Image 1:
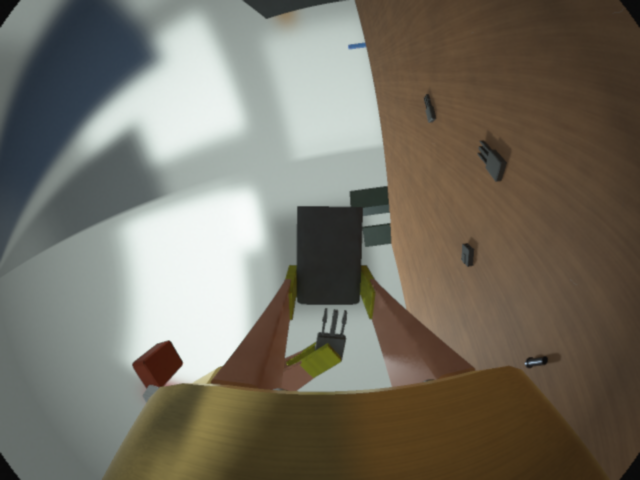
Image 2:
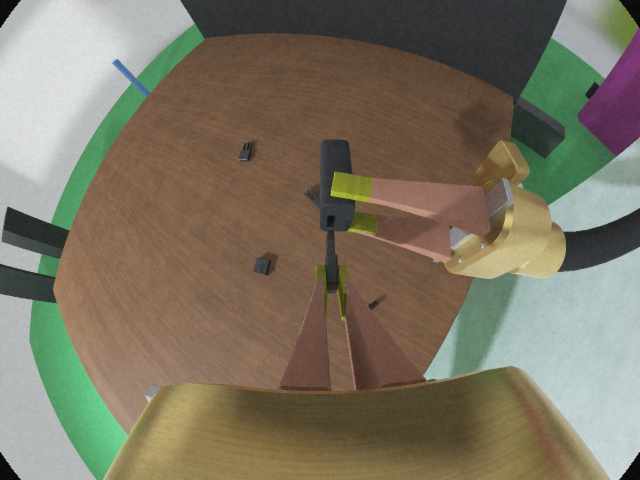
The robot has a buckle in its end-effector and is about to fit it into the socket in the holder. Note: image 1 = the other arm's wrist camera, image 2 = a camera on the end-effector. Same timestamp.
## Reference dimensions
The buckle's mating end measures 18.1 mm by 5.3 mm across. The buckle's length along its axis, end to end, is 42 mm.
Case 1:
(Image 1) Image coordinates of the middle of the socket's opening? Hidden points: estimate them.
(332, 297)
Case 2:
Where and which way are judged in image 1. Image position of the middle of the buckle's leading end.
(336, 310)
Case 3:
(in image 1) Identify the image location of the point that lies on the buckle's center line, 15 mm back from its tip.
(333, 328)
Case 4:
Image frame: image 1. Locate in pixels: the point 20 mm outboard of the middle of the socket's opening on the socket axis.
(331, 322)
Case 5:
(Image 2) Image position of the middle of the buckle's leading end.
(329, 235)
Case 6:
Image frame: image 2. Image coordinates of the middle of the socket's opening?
(331, 221)
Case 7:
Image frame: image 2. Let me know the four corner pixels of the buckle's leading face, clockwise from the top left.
(326, 229), (334, 229), (332, 240), (326, 240)
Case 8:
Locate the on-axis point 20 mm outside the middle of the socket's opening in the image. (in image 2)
(331, 246)
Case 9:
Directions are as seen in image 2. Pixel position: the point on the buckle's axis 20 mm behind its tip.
(330, 259)
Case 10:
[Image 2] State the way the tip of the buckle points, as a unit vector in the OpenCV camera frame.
[-0.01, -0.87, 0.50]
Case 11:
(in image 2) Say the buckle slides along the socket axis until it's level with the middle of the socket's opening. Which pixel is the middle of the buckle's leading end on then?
(329, 223)
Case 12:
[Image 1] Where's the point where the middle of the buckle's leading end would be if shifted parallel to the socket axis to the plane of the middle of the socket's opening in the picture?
(336, 297)
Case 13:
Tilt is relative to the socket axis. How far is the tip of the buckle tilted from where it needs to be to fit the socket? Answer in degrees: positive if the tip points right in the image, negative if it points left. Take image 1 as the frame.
+6.6°
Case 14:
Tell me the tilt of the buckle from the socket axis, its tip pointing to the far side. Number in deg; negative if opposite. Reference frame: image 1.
+0.9
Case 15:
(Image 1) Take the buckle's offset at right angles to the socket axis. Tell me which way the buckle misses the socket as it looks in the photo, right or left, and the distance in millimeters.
Right, 3 millimeters
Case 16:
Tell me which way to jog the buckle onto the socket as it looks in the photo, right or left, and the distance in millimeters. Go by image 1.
Left, 3 millimeters
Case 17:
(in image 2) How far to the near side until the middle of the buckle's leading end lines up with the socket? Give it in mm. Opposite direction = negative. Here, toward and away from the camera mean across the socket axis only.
+3
